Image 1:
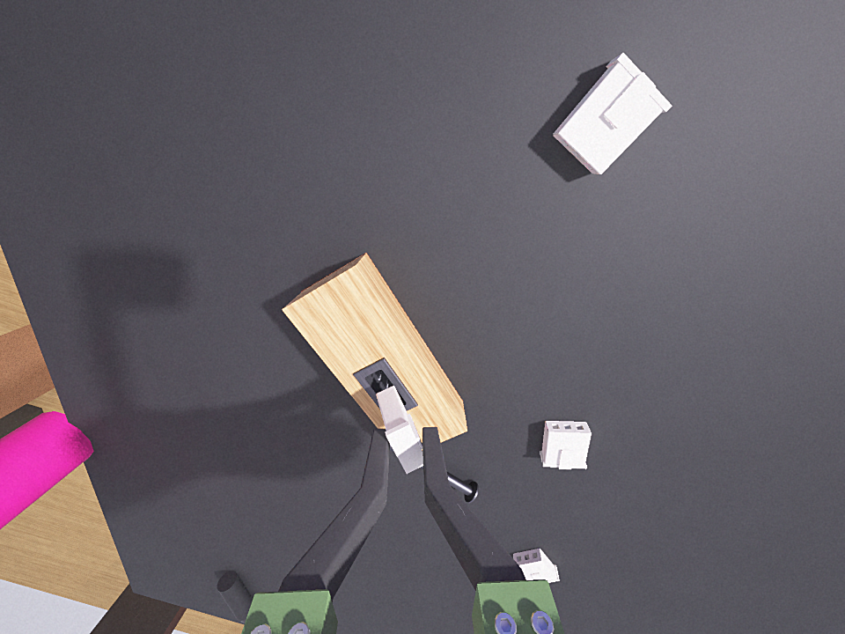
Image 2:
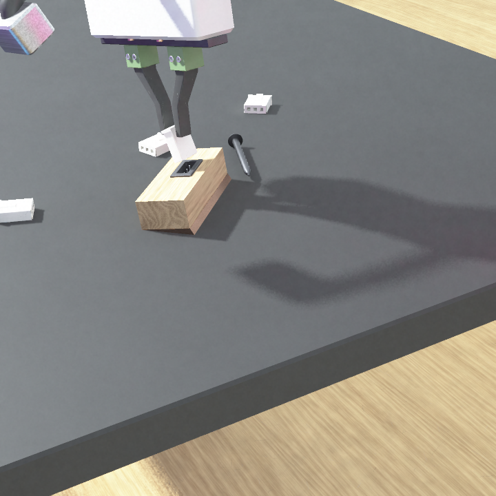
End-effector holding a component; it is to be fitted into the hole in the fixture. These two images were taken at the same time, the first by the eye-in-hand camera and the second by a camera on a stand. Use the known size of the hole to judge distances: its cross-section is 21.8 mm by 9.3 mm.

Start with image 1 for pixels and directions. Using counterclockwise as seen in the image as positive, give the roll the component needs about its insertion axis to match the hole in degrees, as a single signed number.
12

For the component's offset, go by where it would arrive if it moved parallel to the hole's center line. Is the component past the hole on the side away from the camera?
Yes

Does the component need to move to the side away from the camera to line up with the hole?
No

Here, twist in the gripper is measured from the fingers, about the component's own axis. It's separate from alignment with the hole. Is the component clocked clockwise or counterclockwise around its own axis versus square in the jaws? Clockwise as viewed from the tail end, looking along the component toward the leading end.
Counterclockwise

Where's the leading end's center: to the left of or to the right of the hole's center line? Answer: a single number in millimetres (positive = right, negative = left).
4.4

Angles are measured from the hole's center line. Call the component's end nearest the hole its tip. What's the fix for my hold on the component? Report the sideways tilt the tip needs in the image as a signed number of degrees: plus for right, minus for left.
18°

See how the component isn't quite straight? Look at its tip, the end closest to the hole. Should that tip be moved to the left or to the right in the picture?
Right

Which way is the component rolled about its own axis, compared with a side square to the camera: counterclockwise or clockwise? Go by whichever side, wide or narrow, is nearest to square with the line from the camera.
Counterclockwise
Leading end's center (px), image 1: (393, 406)
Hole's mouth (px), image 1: (386, 391)
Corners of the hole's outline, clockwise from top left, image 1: (363, 377), (381, 368), (407, 404), (390, 412)
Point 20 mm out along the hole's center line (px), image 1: (379, 422)
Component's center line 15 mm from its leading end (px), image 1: (401, 430)
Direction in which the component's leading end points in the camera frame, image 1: [-0.29, -0.39, 0.87]
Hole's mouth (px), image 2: (186, 167)
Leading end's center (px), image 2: (186, 157)
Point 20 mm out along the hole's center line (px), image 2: (181, 142)
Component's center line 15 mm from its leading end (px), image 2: (178, 139)
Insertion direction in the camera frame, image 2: [0.16, 0.87, 0.46]
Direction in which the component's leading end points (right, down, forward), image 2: [0.36, 0.91, 0.21]
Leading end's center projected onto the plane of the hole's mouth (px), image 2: (187, 164)
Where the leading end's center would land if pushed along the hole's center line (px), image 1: (394, 399)

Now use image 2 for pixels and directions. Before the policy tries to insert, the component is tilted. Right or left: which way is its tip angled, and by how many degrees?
Right, 10 degrees
